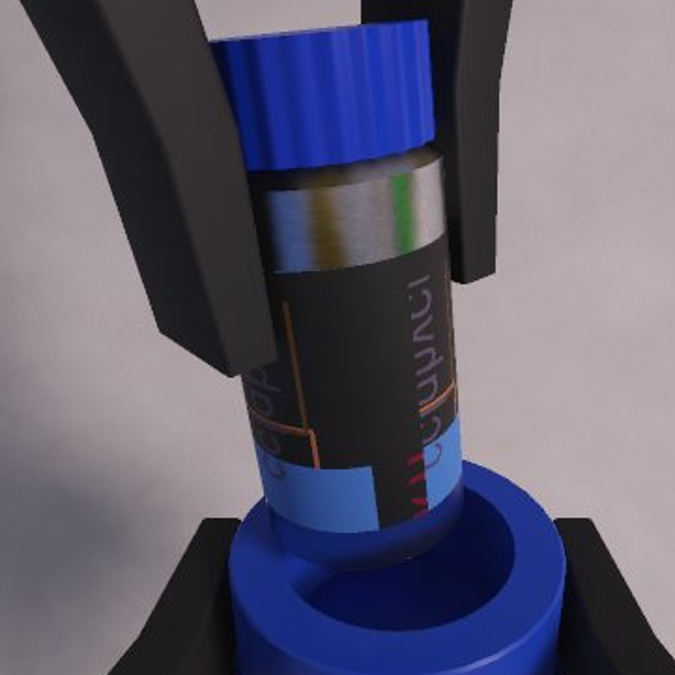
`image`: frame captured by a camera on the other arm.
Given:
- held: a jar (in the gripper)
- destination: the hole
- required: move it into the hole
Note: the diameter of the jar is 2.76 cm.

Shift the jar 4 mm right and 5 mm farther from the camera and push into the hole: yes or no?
No. That move goes the wrong way. Swing the jar's tail end 5 degrees right, pivoting on its leading end. Move the jar 4 mm right and 5 mm closer to the camera. Then slide it straight in.

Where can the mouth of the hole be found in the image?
(397, 540)

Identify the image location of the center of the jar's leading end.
(368, 512)

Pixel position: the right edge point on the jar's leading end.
(450, 505)

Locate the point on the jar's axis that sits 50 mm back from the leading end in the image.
(322, 160)

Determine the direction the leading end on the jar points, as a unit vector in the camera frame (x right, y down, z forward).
[0.09, 0.91, 0.41]

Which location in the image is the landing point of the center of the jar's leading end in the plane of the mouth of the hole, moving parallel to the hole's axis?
(368, 518)
